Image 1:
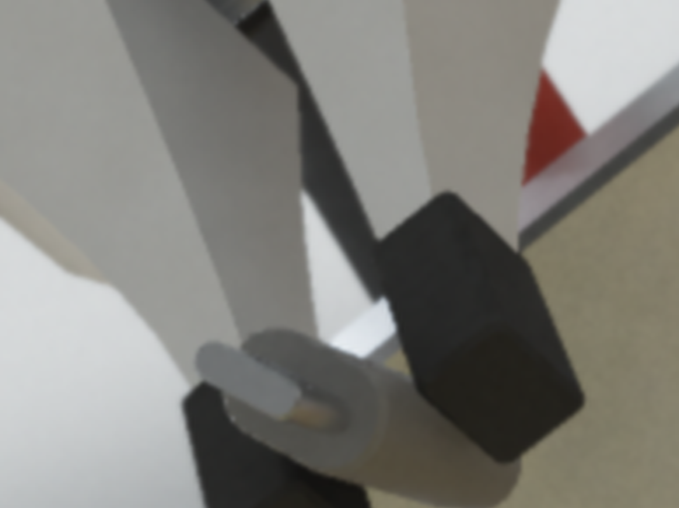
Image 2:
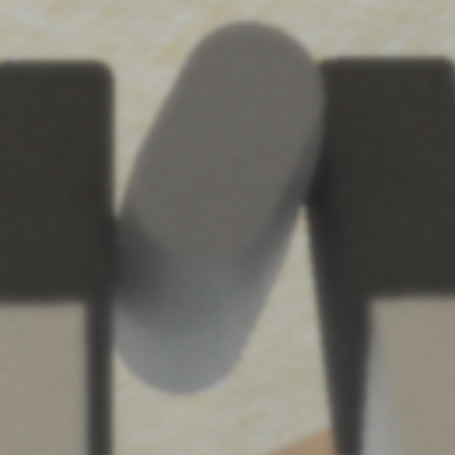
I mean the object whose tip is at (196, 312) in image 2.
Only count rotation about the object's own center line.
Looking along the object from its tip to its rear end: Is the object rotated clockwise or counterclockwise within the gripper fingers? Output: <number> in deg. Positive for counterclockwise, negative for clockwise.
28
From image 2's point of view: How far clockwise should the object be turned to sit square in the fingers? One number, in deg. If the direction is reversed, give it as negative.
-28
